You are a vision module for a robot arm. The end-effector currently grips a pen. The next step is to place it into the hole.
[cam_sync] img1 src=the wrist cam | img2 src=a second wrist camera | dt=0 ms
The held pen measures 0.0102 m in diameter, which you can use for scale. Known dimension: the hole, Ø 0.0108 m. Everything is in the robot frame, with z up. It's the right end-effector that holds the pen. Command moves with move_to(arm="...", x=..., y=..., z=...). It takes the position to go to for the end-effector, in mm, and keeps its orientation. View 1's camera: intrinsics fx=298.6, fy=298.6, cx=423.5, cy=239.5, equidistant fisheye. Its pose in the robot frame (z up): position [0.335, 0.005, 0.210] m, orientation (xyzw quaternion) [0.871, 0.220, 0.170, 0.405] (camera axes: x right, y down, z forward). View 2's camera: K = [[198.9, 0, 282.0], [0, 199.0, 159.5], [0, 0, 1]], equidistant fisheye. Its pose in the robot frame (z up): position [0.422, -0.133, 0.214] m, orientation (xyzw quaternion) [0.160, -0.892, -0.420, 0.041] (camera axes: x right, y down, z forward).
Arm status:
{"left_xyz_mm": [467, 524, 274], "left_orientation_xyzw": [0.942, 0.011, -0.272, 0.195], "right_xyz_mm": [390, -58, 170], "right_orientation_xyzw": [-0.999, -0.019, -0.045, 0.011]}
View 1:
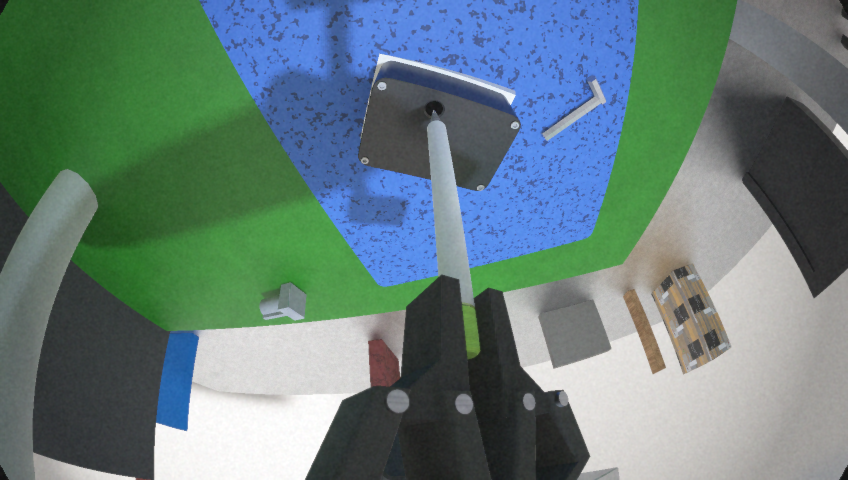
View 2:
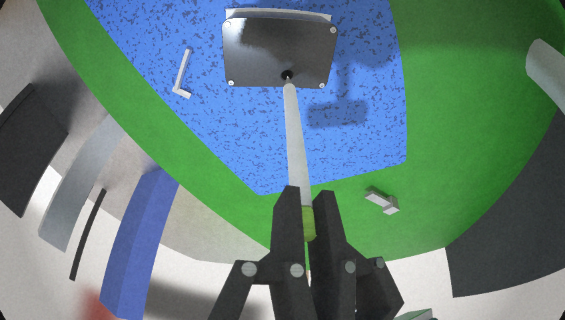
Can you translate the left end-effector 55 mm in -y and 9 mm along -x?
move_to(arm="left", x=458, y=469, z=274)
